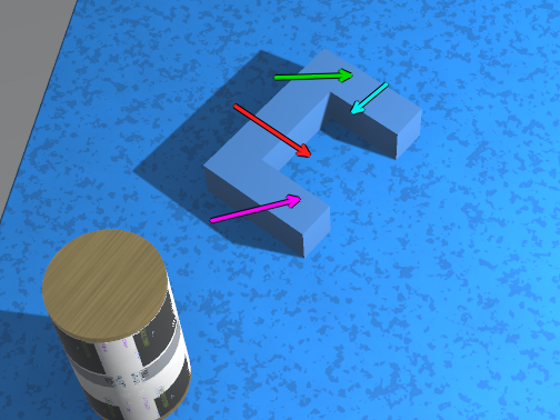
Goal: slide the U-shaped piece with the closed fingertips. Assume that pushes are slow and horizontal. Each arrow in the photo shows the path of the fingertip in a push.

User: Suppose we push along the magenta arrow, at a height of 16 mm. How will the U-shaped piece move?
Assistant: It slides, and turns counterclockwise by about 20° (seen from above).
